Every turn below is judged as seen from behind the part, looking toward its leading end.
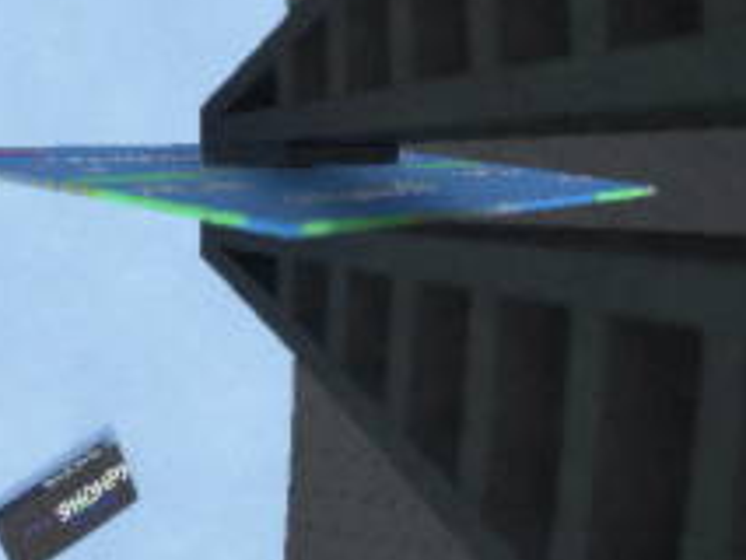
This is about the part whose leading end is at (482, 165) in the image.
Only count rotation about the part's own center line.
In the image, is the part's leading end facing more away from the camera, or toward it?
away
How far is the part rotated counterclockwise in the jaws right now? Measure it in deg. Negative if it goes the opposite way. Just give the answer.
-7.1
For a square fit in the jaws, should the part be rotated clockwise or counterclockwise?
counterclockwise
